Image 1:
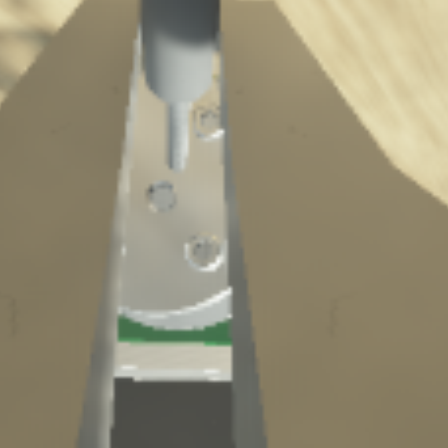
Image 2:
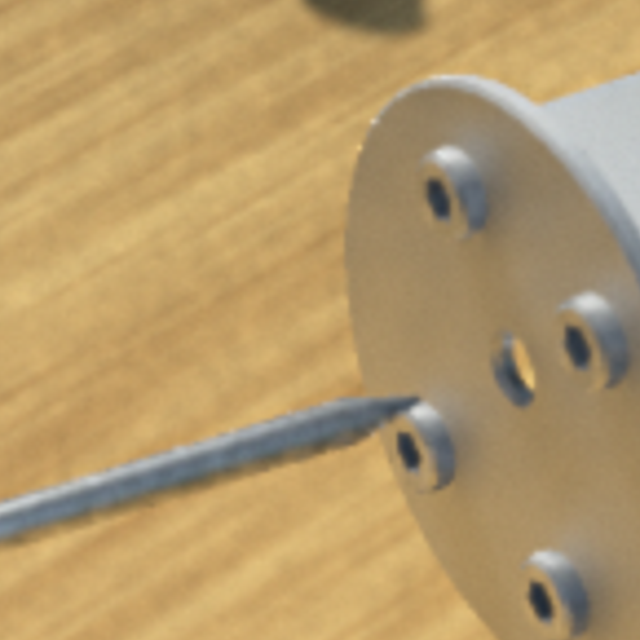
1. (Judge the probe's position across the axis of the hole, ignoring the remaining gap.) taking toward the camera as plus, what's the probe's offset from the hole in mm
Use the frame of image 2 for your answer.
-4.6 mm
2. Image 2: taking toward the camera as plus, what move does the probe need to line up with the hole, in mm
+4.6 mm
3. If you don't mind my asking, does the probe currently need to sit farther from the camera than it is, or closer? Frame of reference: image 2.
closer
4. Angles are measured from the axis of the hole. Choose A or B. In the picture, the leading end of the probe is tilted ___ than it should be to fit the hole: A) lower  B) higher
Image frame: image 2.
A
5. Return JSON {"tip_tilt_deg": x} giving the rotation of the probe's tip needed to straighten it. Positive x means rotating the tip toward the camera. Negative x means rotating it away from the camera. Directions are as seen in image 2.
{"tip_tilt_deg": -9}
